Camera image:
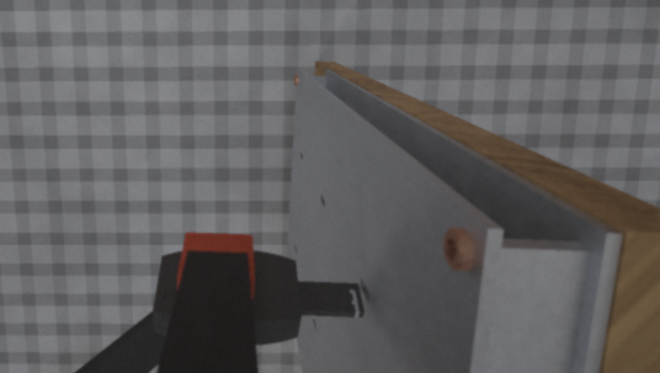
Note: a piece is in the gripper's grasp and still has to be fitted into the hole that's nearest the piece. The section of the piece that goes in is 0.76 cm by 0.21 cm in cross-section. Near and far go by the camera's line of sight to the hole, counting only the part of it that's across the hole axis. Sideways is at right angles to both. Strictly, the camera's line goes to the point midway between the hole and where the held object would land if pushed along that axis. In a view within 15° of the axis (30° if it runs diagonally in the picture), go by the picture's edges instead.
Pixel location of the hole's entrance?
[364, 290]
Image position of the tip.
[360, 300]
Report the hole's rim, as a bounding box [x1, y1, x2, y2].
[360, 276, 370, 305]
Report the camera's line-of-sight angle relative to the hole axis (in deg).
75 deg
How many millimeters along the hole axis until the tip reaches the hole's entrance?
1.3 mm
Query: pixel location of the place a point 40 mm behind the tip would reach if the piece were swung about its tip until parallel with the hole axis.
[192, 293]
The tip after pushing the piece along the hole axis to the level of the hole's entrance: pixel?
[366, 300]
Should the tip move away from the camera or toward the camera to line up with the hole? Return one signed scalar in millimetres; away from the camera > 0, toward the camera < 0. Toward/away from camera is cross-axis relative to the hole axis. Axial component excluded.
0.7
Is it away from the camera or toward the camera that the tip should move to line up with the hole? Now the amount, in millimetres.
away, 0.7 mm
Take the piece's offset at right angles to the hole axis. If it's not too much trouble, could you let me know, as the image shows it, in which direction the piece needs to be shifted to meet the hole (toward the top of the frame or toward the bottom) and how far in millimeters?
Toward the top of the frame, 2.1 mm
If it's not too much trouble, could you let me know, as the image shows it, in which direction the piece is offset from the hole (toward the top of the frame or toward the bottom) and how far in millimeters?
Toward the bottom of the frame, 2.1 mm
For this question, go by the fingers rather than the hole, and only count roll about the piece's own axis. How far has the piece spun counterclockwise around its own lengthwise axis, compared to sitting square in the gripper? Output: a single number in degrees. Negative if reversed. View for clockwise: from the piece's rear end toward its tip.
-15
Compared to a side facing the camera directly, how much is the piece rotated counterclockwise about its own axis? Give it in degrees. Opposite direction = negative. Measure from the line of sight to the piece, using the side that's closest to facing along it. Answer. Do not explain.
34
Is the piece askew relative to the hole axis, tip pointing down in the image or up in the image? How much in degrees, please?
0 deg
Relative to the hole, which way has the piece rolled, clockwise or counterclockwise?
clockwise
